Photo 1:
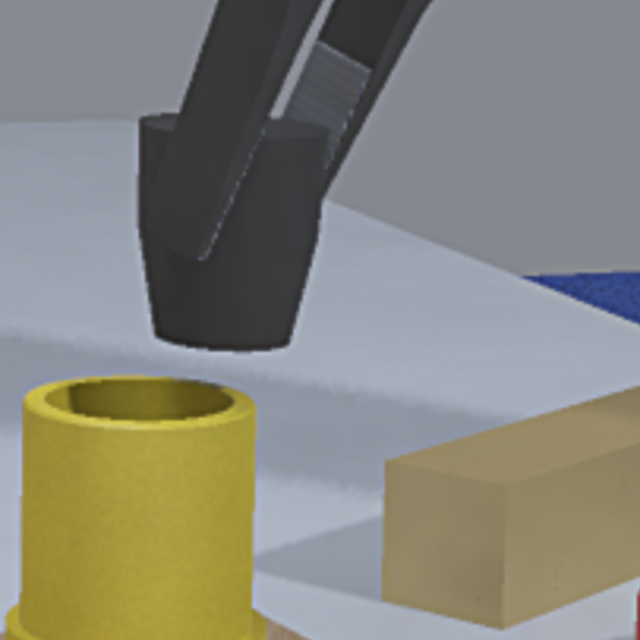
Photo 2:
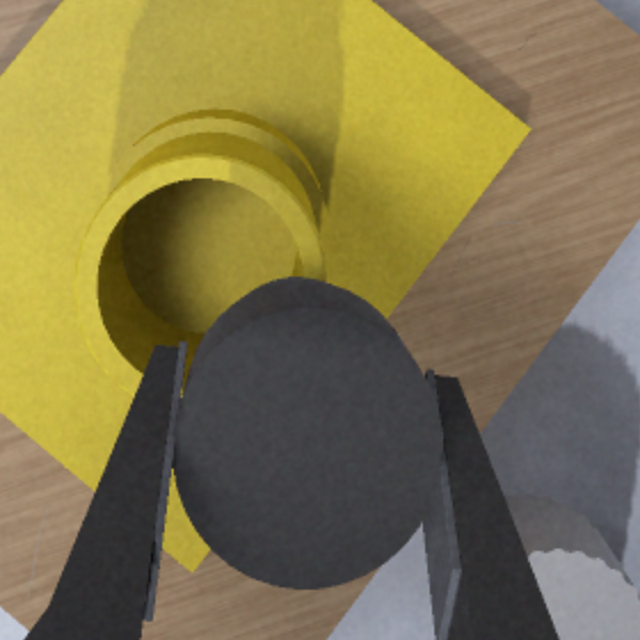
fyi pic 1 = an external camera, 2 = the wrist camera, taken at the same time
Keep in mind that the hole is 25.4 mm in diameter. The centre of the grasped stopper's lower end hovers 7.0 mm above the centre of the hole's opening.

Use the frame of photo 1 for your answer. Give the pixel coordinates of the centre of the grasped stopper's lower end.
[221, 338]
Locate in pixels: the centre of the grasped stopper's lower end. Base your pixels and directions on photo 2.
[295, 357]
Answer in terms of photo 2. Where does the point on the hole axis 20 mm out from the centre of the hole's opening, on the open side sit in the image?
[192, 322]
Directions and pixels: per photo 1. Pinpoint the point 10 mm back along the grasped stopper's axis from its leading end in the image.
[226, 265]
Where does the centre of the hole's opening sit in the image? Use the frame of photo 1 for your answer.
[139, 399]
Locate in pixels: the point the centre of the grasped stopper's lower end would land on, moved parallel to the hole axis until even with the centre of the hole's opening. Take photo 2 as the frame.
[293, 342]
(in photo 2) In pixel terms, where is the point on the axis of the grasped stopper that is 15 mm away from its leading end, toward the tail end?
[301, 399]
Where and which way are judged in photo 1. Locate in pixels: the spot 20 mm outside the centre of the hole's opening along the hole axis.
[142, 251]
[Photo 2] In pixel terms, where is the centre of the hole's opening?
[200, 283]
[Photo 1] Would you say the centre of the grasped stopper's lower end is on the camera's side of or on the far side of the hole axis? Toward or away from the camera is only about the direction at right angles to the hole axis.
Far side
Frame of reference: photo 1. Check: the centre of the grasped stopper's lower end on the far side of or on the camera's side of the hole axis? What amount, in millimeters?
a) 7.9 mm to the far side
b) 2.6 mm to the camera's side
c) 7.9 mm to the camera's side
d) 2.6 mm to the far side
a
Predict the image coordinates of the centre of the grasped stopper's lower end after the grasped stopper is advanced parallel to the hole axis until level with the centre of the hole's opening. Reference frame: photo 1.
[220, 388]
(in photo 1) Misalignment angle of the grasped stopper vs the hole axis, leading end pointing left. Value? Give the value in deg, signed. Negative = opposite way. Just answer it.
2
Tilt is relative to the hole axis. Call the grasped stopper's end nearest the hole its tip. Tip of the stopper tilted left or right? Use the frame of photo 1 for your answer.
Left
